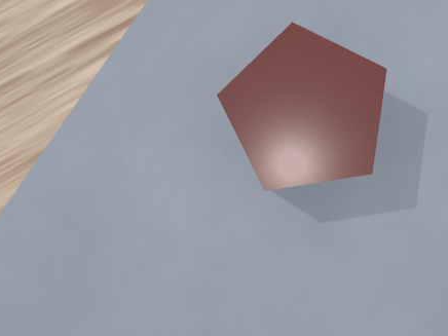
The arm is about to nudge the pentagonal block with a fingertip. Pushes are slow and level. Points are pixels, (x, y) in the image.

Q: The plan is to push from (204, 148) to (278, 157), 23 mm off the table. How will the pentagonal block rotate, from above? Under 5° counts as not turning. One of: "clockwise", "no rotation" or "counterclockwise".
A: counterclockwise

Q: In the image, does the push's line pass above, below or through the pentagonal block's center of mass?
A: Below it

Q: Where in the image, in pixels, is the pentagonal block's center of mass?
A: (304, 114)

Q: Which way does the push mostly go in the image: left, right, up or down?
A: right
